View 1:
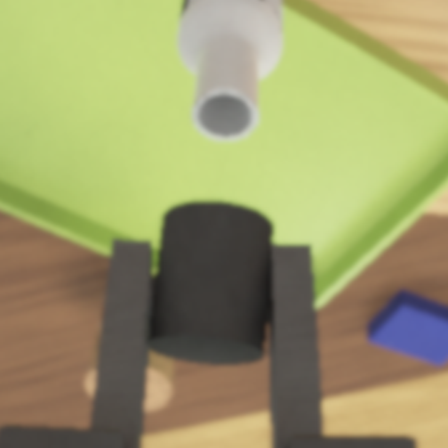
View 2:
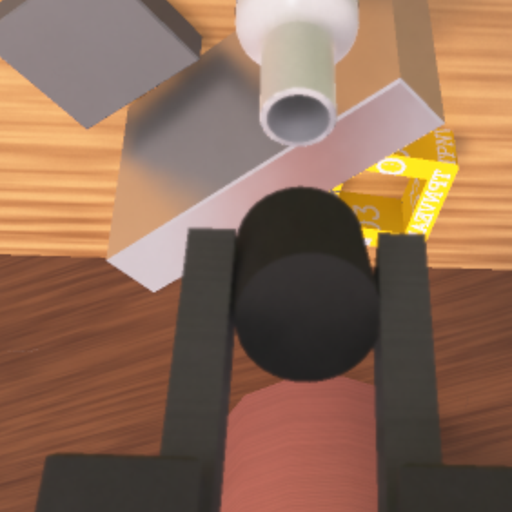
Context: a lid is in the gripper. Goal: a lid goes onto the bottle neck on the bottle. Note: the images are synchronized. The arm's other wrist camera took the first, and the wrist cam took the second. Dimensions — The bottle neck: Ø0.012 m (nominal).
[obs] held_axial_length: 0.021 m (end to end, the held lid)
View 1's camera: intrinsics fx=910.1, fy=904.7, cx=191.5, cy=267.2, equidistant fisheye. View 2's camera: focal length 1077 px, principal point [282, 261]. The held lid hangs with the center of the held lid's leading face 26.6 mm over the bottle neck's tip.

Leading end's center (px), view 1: [218, 221]
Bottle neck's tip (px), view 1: [225, 116]
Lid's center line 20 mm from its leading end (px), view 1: [206, 343]
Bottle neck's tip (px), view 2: [298, 119]
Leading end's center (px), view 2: [299, 245]
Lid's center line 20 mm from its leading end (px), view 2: [308, 314]
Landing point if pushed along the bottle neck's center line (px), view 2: [298, 116]
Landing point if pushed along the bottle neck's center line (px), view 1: [224, 118]

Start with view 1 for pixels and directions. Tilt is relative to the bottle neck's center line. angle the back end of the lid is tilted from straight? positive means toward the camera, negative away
-23°

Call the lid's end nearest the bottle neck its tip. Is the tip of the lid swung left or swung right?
It's swung right.
